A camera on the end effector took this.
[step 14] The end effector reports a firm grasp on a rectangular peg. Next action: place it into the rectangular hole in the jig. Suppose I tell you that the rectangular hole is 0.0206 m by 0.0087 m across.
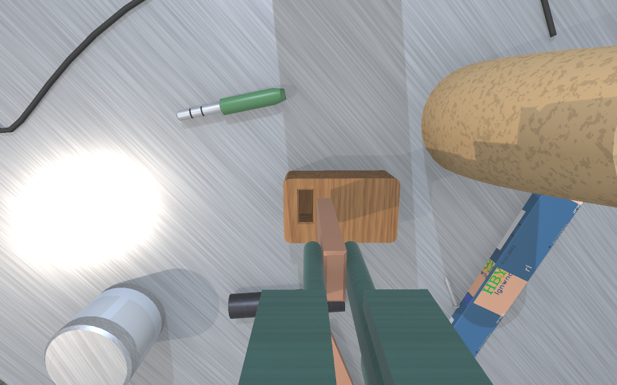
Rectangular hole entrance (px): [305, 206]
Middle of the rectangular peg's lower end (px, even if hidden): [323, 213]
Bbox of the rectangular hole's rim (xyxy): [298, 190, 312, 222]
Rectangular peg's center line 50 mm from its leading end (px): [329, 243]
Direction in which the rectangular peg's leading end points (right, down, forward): [0.00, -0.24, 0.97]
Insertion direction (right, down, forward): [0.00, -0.24, 0.97]

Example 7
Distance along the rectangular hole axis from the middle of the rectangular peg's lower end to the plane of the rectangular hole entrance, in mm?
Unclear from nearly end-on: about 3 to 26 mm. A look from the side would settle it.
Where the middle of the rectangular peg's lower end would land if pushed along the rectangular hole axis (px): [323, 210]

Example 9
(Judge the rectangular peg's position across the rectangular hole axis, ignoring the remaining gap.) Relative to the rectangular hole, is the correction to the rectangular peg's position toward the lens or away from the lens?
Toward the lens

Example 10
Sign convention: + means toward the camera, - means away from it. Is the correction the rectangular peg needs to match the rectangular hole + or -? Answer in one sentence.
The correction is +.

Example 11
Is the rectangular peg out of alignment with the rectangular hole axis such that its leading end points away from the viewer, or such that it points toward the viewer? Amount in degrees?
0°
